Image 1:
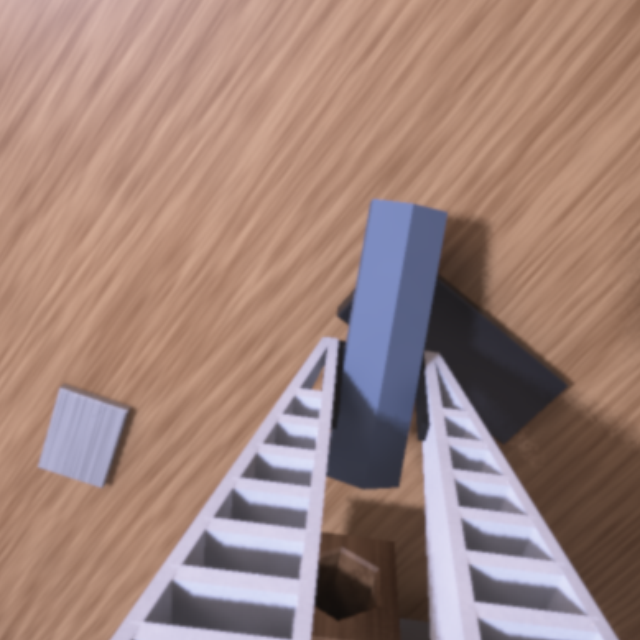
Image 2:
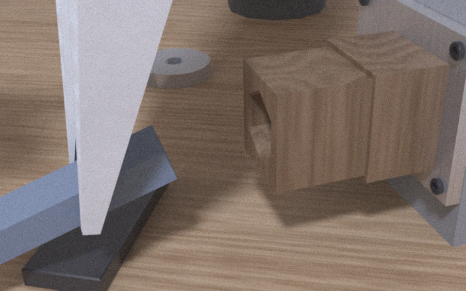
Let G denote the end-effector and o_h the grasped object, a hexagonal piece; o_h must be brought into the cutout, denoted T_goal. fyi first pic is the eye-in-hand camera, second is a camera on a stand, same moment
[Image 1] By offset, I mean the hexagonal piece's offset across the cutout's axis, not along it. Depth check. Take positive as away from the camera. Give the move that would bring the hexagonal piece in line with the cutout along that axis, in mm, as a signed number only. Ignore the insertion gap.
-4.4
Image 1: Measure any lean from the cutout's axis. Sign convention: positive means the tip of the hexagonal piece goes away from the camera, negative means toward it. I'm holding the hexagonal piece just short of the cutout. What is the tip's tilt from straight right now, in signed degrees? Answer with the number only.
-19
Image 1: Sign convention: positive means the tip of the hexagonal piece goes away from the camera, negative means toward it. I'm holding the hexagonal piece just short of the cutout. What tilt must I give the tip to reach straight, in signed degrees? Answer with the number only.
19
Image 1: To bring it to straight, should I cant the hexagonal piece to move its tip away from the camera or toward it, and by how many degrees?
Tip away from the camera, 19°
